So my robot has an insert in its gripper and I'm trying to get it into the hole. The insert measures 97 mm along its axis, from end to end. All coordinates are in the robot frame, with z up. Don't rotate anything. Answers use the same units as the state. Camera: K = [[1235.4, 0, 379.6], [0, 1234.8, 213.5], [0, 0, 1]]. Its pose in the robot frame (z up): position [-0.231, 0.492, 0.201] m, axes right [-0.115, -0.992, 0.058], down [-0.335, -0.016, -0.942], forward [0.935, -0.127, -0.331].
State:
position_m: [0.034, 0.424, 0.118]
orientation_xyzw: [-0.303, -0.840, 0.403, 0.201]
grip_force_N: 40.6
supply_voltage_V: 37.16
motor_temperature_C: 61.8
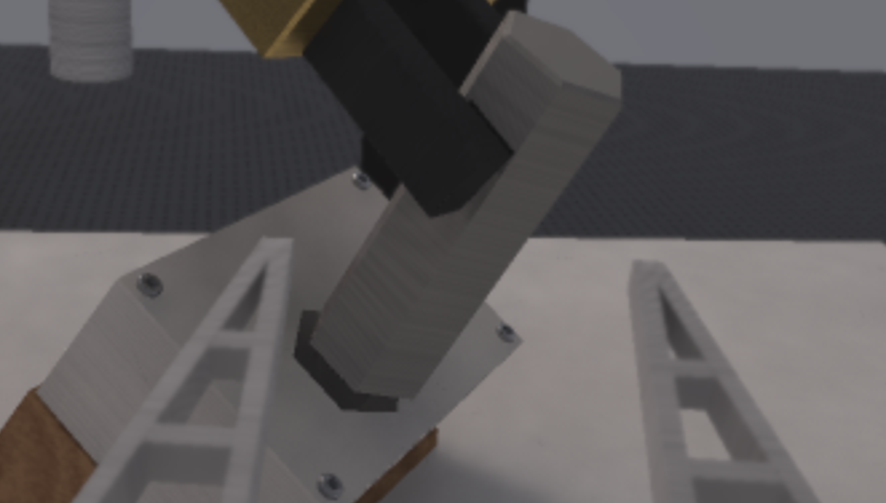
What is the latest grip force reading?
40.6 N
